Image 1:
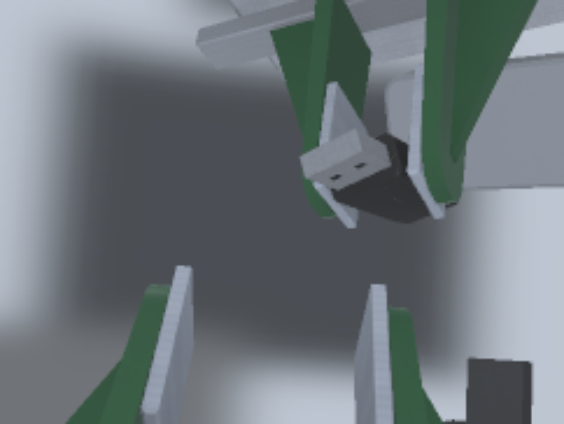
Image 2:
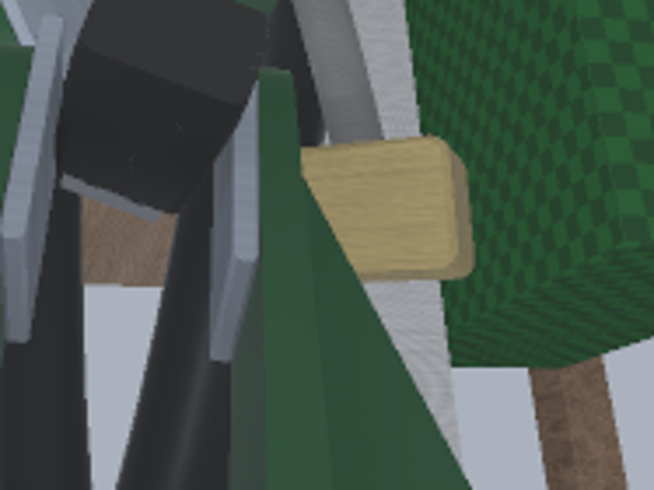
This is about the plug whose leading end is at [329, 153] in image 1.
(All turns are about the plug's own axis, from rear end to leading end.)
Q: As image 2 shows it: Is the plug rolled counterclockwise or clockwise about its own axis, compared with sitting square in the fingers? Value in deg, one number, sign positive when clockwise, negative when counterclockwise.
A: 14
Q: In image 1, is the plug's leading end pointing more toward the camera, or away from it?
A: Toward
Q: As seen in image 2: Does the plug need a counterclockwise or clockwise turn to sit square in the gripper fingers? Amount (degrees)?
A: 14° counterclockwise
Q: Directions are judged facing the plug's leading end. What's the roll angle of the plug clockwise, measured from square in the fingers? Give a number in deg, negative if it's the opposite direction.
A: -14
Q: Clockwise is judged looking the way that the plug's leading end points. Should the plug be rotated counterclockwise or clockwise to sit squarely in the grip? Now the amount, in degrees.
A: 14° counterclockwise
